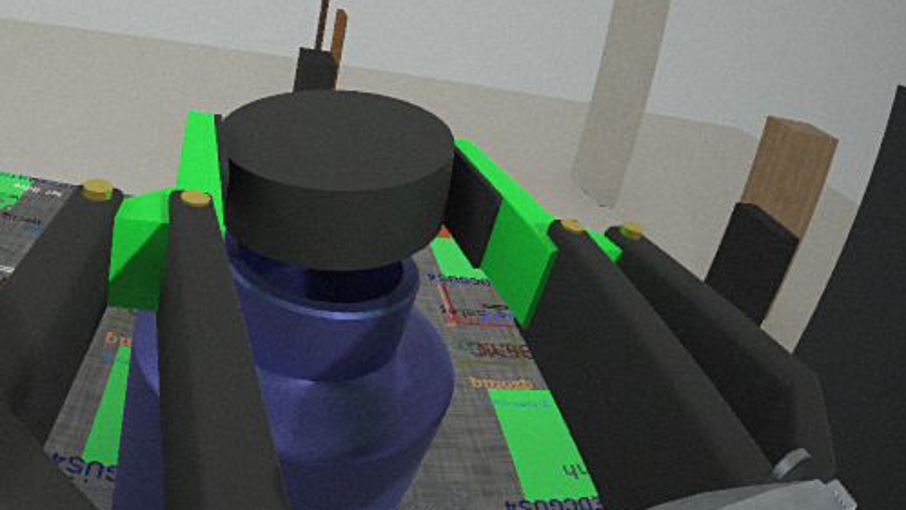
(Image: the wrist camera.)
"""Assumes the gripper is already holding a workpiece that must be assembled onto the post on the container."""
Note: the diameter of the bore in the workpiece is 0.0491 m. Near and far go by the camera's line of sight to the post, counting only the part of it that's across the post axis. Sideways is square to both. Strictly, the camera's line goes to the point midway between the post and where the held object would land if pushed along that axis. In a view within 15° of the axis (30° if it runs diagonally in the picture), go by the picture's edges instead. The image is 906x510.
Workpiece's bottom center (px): (331, 204)
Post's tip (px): (321, 254)
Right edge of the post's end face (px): (417, 274)
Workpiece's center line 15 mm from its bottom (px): (335, 146)
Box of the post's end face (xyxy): [223, 207, 417, 312]
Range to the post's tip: 15.8 cm

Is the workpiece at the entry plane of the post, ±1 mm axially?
No
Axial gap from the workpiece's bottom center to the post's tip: 11 mm
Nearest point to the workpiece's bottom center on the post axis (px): (331, 214)
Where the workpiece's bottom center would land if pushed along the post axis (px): (322, 243)

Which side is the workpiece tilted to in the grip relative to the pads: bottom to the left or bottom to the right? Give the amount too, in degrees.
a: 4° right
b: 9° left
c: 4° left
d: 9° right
d

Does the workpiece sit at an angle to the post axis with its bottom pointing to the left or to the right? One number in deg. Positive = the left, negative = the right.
-8

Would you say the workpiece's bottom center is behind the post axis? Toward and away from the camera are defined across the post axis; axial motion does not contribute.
Yes

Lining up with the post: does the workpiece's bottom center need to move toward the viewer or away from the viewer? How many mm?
Toward, 5 mm

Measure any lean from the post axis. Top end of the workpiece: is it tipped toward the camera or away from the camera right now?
toward

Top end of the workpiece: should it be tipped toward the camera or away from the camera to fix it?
away
